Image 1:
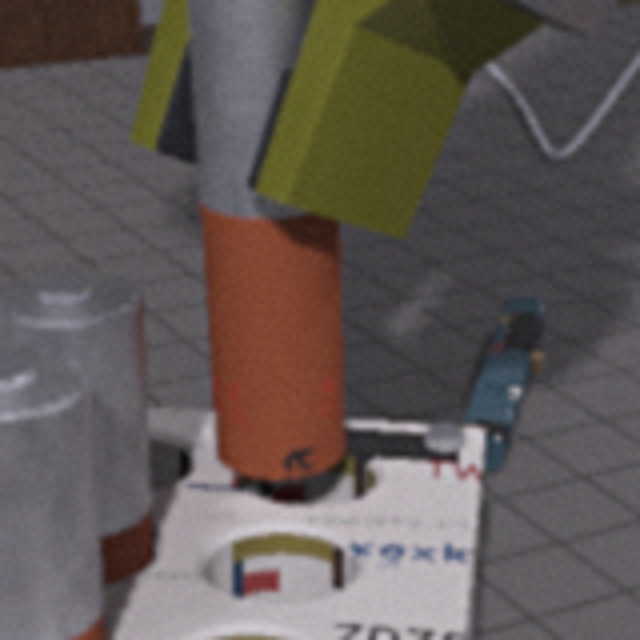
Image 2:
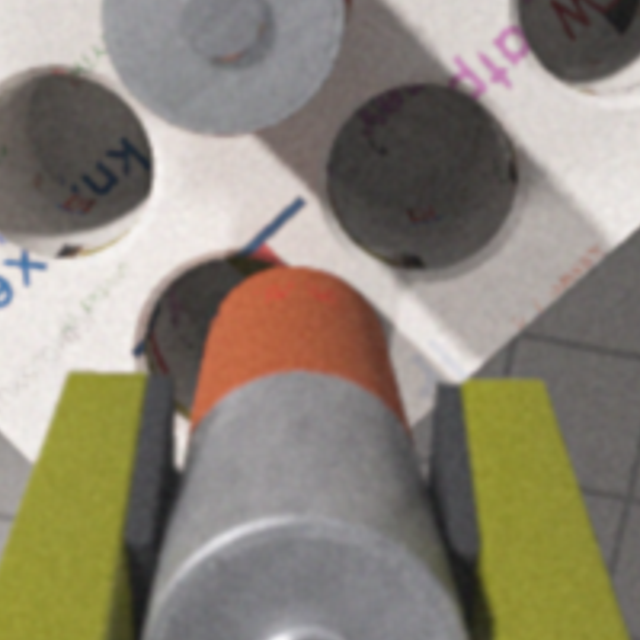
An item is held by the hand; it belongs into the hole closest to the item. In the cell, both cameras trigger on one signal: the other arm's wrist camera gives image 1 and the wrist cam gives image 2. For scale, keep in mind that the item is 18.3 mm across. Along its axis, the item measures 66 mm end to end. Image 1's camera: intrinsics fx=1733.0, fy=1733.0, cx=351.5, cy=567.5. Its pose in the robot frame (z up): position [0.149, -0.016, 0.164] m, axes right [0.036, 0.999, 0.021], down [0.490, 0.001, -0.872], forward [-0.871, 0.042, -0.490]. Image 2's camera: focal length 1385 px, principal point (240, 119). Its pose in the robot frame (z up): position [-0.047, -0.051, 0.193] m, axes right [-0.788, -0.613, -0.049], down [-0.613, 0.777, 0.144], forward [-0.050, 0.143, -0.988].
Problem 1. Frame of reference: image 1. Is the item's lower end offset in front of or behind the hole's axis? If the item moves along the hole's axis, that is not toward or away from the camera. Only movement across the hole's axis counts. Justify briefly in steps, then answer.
Image 1: tip at (280, 452), hole at (307, 472)
Image 2: tip at (296, 353), hole at (236, 349)
Let g be the gap along the axis, d the offset away from image 1's camera, and s the offset to the right in image 1
s ≈ -3.8 mm
In image 1 it looks 2.7 mm out along the axis: 0.9 g + 0.44 d = 2.7
In image 2 it looks 6.1 mm across the axis (right is positive): 0.87 d - 0.49 s = 6.1
Solving: g = 0.6 mm, d = 4.9 mm
Answer: behind
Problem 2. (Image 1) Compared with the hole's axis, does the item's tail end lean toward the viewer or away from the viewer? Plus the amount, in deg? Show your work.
Tip at (280, 452)
50 mm back along its center line: (265, 97)
If it were straight, that would be at (281, 96)
The difference has a component of 1.0 px toward the viewer
At about 2.0 px/mm, that's 1.0 / 2.0 = 0.5 mm
Its tail end leans asin(0.5 / 50) = 1° that way, so its tip points away from the viewer
Answer: 1° toward
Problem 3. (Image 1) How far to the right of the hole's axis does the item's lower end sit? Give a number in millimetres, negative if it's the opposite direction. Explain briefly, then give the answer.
Tip at (280, 452), hole at (307, 472)
Gap along the axis ≈ 0.7 mm
Pushed straight in, it lands at (280, 456)
Its miss has a component of 27.2 px to the left
Scale that way ≈ 7.13 px/mm
Offset = 27.2 / 7.13 = 3.8 mm
Answer: -3.8
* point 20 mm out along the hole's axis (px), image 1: (309, 337)
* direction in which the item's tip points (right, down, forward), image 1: [0.02, 0.87, 0.50]
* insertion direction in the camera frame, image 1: [-0.02, 0.87, 0.49]
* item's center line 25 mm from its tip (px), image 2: (299, 435)
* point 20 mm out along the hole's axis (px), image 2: (224, 420)
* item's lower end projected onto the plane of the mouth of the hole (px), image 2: (296, 351)
